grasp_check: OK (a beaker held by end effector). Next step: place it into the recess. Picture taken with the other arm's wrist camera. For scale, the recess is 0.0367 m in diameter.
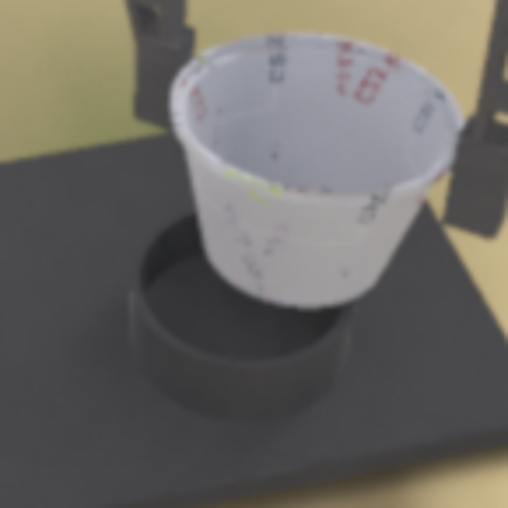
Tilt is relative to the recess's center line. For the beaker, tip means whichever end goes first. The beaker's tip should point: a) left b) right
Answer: b

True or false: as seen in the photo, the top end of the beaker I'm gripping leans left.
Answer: False

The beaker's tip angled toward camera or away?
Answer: toward

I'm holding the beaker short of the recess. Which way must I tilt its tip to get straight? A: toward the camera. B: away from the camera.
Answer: B

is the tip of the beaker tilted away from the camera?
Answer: no

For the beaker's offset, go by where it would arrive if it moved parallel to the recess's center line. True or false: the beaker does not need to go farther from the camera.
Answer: True

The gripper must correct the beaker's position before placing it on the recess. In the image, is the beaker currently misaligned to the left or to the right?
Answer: To the right

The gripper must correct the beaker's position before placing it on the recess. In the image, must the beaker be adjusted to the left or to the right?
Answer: To the left
